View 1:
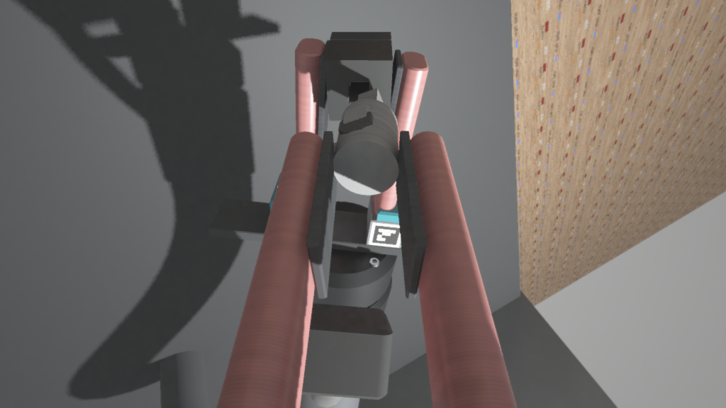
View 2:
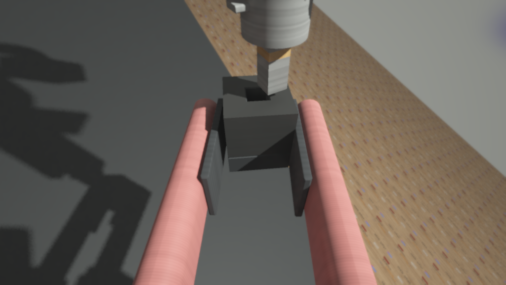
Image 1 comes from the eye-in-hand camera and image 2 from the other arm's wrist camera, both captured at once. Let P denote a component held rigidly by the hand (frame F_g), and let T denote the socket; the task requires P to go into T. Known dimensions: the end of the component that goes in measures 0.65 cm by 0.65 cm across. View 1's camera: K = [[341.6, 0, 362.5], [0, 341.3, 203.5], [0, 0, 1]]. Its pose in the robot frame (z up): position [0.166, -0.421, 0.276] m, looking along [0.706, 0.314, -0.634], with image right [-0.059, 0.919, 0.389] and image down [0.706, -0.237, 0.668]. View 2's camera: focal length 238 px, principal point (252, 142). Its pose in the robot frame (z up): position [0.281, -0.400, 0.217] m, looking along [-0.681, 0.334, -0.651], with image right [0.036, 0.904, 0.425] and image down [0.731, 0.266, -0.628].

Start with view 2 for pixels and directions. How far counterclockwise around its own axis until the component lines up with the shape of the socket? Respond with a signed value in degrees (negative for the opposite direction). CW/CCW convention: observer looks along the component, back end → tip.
-22
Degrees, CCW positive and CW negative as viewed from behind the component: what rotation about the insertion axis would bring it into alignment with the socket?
-22°
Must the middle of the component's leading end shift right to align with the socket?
no
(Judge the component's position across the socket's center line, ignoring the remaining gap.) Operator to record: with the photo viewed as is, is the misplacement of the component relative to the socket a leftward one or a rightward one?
Rightward
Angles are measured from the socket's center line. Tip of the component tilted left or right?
Right
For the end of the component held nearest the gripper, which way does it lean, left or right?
left
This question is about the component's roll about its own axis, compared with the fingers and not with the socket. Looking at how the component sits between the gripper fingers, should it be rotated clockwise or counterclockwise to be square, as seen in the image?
Clockwise
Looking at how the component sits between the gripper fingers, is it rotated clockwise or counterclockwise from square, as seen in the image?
Counterclockwise
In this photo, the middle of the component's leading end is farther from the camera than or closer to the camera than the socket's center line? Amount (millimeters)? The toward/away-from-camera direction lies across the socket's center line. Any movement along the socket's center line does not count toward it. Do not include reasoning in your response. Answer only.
closer, 0.2 mm
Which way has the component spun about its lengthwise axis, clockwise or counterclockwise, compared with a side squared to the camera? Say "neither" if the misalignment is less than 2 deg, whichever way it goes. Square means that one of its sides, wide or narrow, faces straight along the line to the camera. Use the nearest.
counterclockwise
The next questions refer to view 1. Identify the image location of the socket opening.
(358, 92)
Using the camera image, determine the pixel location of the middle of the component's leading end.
(371, 99)
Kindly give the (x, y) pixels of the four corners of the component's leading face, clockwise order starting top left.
(358, 94), (377, 87), (384, 104), (366, 111)
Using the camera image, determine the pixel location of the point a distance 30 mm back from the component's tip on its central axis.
(366, 154)
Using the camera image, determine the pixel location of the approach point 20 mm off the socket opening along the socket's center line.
(356, 125)
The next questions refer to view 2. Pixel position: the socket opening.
(257, 93)
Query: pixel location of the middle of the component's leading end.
(271, 86)
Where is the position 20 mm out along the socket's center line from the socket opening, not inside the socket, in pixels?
(258, 27)
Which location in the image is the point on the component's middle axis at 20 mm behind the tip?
(274, 15)
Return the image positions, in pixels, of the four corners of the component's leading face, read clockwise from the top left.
(257, 84), (275, 78), (286, 89), (267, 95)
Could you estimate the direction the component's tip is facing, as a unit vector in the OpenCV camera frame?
[0.02, 0.68, 0.73]
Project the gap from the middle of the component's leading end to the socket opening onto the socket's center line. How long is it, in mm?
2.8 mm
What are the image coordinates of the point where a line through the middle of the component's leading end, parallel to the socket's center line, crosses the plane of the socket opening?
(271, 94)
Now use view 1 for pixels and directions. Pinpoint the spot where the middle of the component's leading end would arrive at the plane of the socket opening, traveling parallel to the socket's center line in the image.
(371, 95)
